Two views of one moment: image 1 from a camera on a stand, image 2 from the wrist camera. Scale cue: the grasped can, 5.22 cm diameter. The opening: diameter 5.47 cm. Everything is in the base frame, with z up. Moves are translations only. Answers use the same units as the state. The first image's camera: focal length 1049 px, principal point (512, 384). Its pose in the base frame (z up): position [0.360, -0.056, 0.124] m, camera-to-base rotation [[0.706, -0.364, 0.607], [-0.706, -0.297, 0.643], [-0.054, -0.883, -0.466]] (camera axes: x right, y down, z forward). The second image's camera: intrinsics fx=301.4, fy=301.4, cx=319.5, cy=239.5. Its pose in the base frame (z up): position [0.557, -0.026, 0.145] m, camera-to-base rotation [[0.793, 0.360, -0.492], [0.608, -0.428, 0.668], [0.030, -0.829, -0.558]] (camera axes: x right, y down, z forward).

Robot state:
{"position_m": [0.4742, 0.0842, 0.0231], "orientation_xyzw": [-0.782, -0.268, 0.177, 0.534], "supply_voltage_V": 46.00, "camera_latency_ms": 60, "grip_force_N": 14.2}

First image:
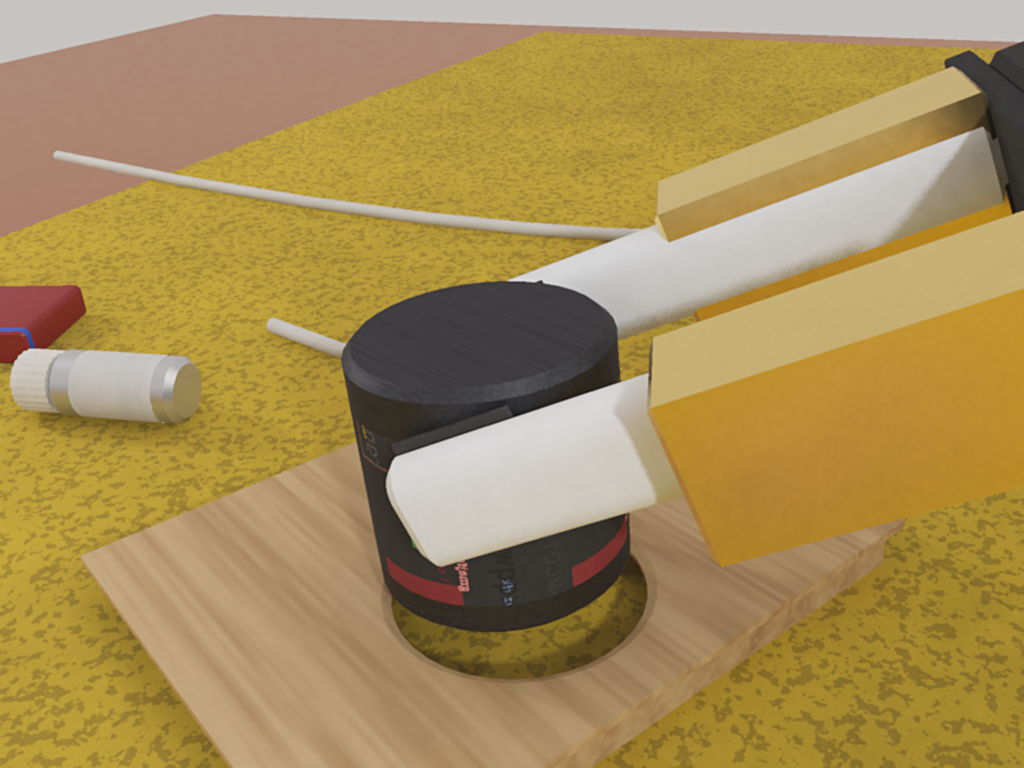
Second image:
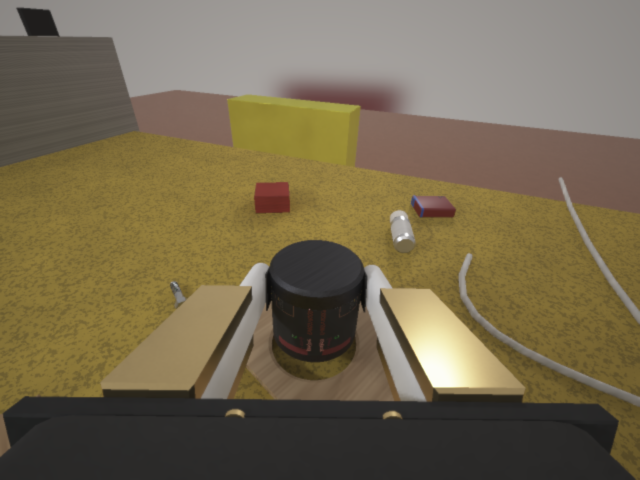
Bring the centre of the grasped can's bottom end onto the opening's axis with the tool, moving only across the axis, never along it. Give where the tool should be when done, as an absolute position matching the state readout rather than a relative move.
[0.4756, 0.0826, 0.0231]
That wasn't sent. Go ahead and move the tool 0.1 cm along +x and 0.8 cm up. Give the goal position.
[0.4752, 0.0842, 0.0311]
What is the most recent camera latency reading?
60 ms
